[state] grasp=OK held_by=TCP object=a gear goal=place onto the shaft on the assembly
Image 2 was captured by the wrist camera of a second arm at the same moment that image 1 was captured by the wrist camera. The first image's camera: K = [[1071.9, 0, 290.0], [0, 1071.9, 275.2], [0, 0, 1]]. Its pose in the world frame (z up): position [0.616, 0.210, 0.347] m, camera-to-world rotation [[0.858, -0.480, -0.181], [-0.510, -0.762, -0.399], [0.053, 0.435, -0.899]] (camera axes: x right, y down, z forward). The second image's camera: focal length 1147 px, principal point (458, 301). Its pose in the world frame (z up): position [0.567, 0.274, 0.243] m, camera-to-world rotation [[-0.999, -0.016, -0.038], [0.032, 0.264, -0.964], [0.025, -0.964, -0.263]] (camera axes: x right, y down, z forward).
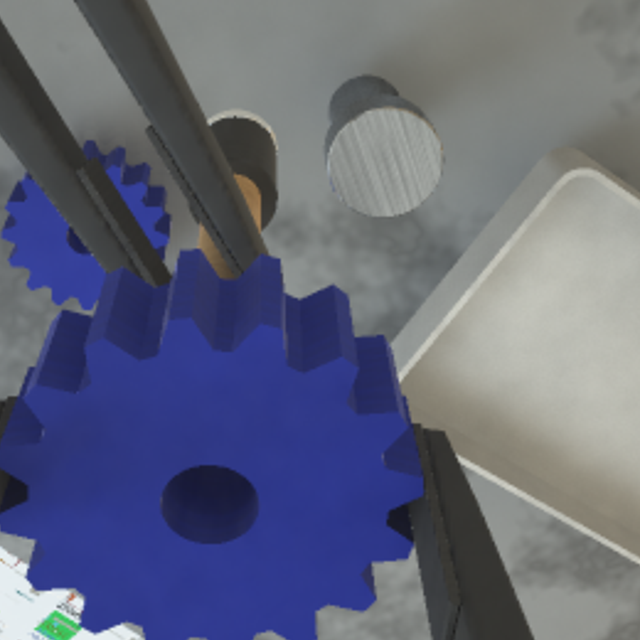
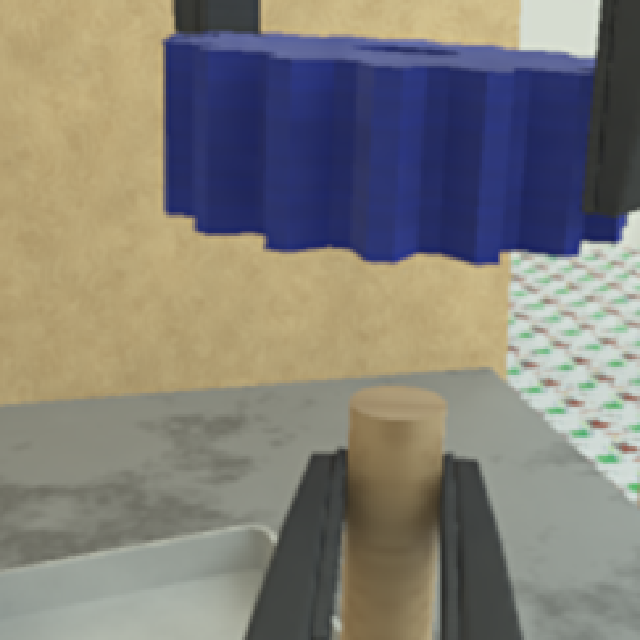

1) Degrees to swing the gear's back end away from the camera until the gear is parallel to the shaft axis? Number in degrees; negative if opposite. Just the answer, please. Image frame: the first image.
0
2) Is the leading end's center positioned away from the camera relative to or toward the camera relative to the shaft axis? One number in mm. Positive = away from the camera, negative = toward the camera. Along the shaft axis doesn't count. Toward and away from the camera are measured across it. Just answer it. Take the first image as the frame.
-1.9
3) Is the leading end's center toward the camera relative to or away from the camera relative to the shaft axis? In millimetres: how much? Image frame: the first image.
toward, 1.9 mm
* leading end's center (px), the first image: (216, 421)
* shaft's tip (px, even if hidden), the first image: (221, 343)
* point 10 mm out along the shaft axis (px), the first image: (219, 376)
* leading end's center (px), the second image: (398, 210)
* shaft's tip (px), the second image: (398, 402)
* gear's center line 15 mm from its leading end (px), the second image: (404, 84)
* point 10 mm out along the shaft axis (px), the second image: (402, 327)
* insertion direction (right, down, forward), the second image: [-0.06, 0.96, 0.27]
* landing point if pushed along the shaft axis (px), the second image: (388, 405)
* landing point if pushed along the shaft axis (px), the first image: (222, 333)
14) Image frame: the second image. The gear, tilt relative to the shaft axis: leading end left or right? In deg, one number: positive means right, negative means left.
0
